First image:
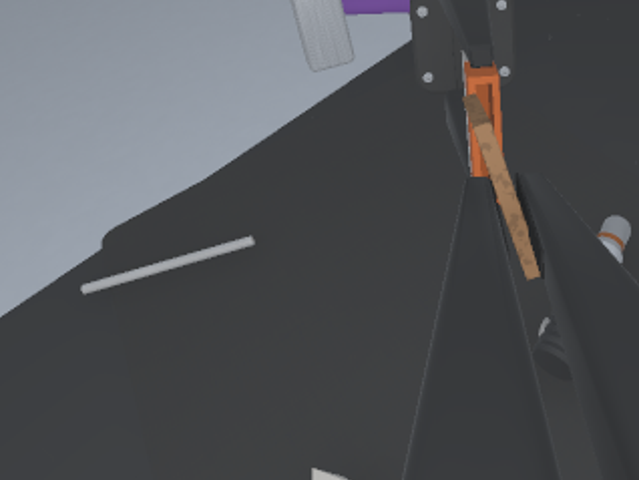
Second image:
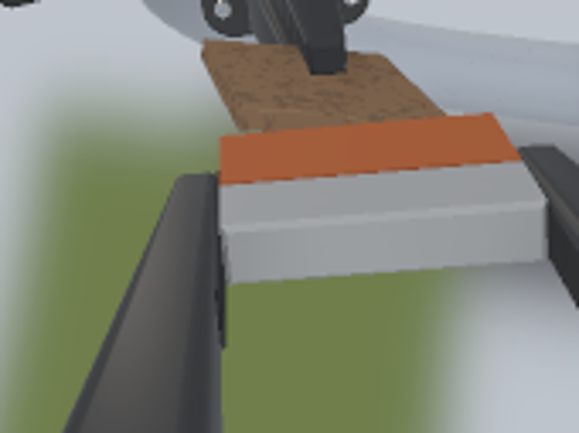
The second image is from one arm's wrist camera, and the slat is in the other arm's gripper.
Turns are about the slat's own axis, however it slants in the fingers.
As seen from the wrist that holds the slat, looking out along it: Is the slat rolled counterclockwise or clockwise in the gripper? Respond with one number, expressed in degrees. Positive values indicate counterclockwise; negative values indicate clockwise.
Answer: 15
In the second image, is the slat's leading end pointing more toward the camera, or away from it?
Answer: toward
